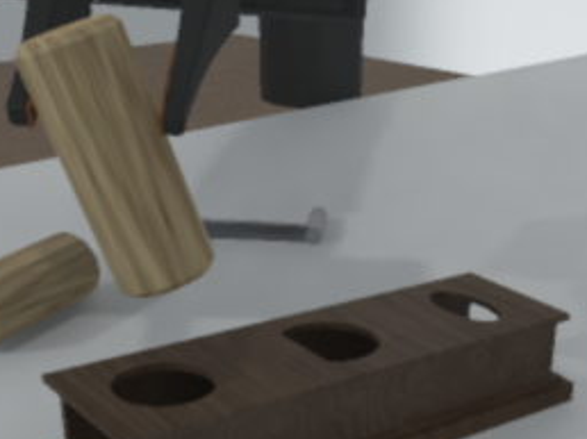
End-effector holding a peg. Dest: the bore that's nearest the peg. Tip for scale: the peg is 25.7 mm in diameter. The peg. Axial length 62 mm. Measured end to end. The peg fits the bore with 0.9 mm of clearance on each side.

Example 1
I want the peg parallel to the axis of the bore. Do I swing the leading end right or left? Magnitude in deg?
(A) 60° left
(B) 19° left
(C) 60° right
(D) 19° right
B
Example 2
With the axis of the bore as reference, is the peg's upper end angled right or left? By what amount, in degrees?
Left, 19°
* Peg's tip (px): (170, 278)
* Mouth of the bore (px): (163, 384)
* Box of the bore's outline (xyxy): [110, 363, 216, 406]
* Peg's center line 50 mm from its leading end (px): (86, 81)
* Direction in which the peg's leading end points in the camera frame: [0.28, 0.82, 0.49]
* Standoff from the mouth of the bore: 29.2 mm
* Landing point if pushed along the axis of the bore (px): (176, 383)
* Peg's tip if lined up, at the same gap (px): (157, 278)
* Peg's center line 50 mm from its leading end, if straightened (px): (157, 71)
